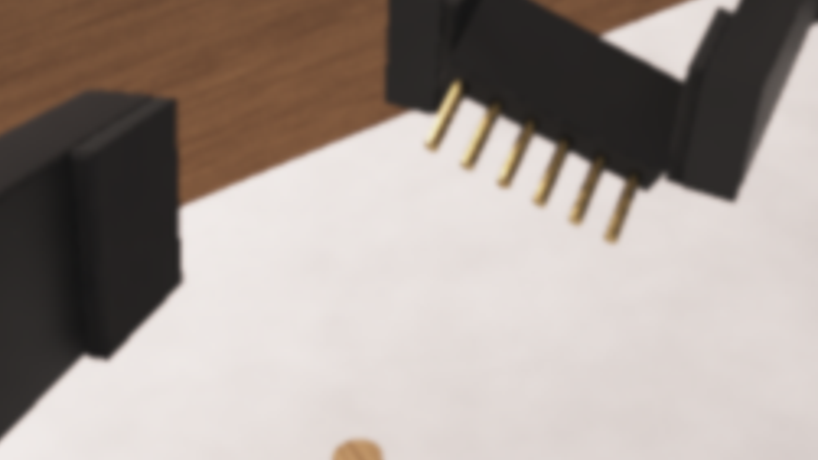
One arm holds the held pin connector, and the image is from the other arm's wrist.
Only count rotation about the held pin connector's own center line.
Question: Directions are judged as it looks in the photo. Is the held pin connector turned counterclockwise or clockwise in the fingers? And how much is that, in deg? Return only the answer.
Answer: 20° clockwise
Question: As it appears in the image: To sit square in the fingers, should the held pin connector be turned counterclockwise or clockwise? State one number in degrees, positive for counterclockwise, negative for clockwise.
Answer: +20
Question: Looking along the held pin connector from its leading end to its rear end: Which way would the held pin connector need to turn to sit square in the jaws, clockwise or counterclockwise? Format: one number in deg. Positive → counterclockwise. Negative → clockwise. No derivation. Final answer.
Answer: +20
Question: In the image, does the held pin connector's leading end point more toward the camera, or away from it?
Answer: toward
